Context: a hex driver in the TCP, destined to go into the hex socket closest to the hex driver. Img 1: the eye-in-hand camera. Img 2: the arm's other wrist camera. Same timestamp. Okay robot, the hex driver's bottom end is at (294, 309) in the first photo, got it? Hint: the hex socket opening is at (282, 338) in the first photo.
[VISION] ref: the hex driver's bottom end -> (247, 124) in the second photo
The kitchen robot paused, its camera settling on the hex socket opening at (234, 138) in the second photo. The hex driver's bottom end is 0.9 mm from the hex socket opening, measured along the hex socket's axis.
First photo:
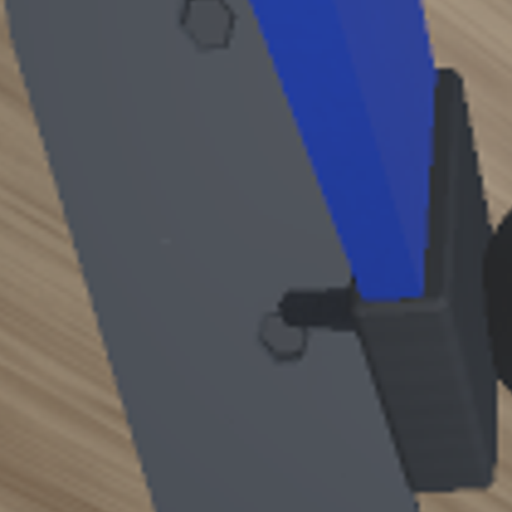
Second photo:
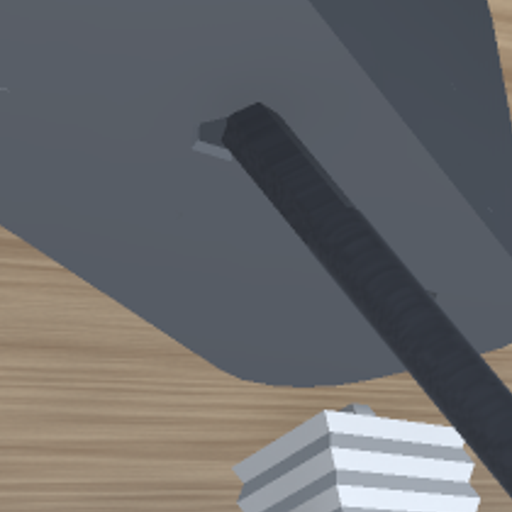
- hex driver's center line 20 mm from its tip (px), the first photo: (379, 309)
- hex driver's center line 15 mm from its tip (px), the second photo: (381, 287)
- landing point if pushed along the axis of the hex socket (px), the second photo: (245, 112)
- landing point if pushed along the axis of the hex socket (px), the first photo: (294, 309)
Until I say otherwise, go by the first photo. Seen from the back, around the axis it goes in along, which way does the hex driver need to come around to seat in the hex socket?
Counterclockwise
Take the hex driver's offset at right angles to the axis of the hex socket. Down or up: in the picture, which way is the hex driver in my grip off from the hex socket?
up
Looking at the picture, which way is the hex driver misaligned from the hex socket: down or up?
Up
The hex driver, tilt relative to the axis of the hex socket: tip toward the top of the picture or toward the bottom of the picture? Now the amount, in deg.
down, 4 deg
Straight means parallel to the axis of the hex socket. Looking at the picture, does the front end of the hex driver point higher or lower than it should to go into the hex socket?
lower
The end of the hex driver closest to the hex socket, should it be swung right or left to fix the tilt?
It should be swung right.
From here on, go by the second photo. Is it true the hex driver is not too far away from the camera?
Yes
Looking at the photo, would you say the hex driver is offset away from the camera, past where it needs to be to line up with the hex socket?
No
